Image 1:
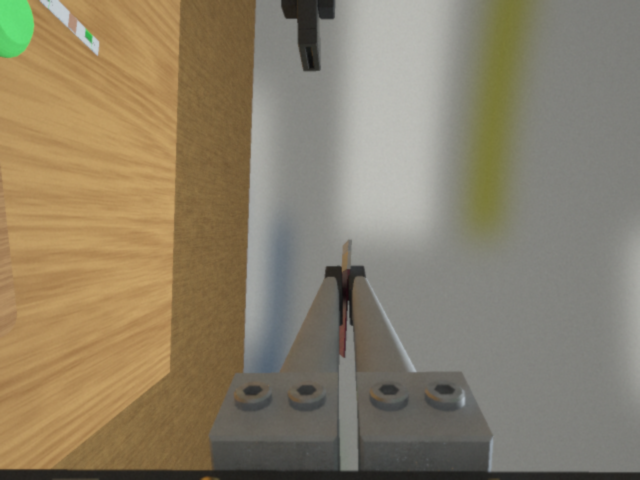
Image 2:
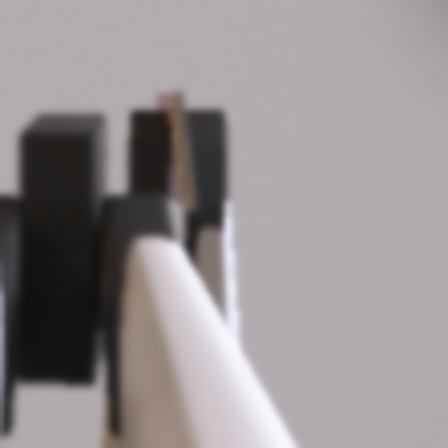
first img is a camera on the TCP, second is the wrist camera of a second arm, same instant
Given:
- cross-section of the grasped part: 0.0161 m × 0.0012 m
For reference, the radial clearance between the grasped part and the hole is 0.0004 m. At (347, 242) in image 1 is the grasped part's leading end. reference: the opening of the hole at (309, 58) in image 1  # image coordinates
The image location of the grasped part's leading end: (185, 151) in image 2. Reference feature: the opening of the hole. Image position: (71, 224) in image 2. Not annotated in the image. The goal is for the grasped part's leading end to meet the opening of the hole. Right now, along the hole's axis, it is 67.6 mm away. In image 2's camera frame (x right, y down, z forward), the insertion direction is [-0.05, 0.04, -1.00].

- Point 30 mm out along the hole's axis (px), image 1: (311, 138)
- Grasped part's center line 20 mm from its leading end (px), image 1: (344, 299)
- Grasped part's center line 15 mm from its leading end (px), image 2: (176, 149)
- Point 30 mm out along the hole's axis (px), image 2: (83, 191)
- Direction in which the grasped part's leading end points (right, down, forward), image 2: [0.02, -0.03, -1.00]
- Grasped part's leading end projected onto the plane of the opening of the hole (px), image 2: (195, 210)
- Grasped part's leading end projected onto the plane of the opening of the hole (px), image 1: (343, 59)
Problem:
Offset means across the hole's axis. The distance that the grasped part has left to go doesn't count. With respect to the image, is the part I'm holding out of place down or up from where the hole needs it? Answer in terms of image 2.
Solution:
up
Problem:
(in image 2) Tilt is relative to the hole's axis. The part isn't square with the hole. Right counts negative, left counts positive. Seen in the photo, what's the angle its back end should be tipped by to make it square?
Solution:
-4°
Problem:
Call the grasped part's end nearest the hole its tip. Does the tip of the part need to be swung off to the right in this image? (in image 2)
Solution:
No.
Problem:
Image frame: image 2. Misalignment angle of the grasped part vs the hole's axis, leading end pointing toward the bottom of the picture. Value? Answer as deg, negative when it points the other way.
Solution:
-4
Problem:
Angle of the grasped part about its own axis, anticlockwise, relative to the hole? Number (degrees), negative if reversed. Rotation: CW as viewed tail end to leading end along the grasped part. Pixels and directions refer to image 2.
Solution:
-7
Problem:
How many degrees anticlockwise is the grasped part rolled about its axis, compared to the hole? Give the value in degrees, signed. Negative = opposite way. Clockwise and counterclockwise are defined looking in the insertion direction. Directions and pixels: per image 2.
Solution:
-7
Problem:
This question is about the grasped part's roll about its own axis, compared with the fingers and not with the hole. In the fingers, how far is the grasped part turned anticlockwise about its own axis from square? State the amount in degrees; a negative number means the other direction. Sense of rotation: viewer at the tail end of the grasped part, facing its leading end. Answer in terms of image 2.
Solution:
-7
